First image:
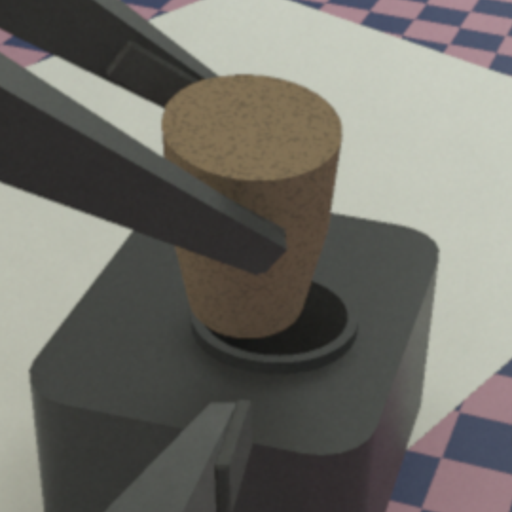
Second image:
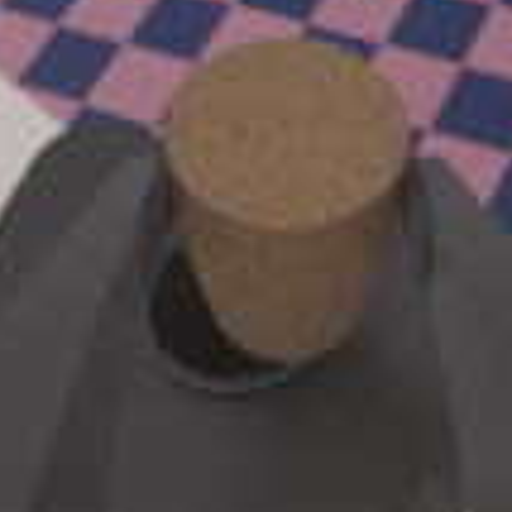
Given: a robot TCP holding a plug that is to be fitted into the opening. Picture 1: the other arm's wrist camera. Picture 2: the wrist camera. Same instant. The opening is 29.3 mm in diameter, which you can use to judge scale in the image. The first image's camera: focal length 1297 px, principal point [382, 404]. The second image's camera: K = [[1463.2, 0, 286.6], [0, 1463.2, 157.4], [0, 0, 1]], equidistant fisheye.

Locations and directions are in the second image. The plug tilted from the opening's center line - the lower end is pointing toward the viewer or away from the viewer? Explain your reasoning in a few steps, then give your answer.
Lower end at [287, 296]
30 mm back along its center line: [287, 172]
If it were straight, that would be at [250, 173]
The difference has a component of 8.5 px toward the viewer
At about 6.11 px/mm, that's 8.5 / 6.11 = 1.4 mm
Its top leans asin(1.4 / 30) = 3° that way, so its lower end points away from the viewer
Answer: Away
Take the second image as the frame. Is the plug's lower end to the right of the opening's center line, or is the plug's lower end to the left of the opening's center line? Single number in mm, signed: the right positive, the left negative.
6.7
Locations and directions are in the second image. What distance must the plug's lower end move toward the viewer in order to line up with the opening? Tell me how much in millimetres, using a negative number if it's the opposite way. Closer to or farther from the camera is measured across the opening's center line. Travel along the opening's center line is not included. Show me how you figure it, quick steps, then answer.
The second image: lower end at [287, 296], opening at [239, 296]
The first image: lower end at [246, 298], opening at [275, 313]
Let g be the gap along the axis, d the offset away from the second image's camera, and s the offset to the right in the second image
s ≈ 6.7 mm
In the second image it looks -2.3 mm out along the axis: 0.56 g + 0.83 d - 0.02 s = -2.3
In the first image it looks 2.6 mm out along the axis: 0.83 g + 0.23 d - 0.51 s = 2.6
Solving: g = 9.8 mm, d = -9.2 mm
Answer: -9.2
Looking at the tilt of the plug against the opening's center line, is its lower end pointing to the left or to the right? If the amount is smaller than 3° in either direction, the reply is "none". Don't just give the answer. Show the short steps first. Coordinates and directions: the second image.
Lower end at [287, 296]
30 mm back along its center line: [287, 172]
If it were straight, that would be at [250, 173]
The difference has a component of 35.5 px to the right
At about 7.77 px/mm, that's 35.5 / 7.77 = 4.6 mm
Its top leans asin(4.6 / 30) = 9° that way, so its lower end points to the left
Answer: Left
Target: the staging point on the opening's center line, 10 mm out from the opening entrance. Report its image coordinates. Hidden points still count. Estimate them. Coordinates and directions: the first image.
[276, 270]
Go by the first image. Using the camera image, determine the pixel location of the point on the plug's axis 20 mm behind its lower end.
[249, 215]
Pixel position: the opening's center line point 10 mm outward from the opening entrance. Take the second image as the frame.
[227, 261]
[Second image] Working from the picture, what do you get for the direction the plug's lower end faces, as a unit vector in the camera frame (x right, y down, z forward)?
[0.00, 0.61, 0.79]
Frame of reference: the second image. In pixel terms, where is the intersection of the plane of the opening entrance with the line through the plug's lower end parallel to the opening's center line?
[297, 330]
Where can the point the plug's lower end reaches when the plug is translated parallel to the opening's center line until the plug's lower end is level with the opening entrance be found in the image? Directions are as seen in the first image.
[245, 340]
